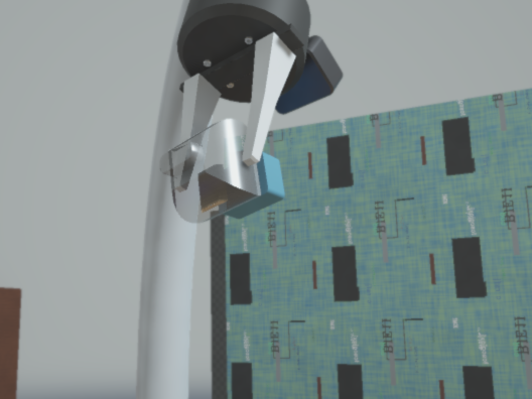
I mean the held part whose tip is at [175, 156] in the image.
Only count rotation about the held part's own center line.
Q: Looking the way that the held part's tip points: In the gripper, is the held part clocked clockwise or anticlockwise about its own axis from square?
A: Clockwise
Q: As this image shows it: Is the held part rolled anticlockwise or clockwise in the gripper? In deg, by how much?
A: Anticlockwise, 6°
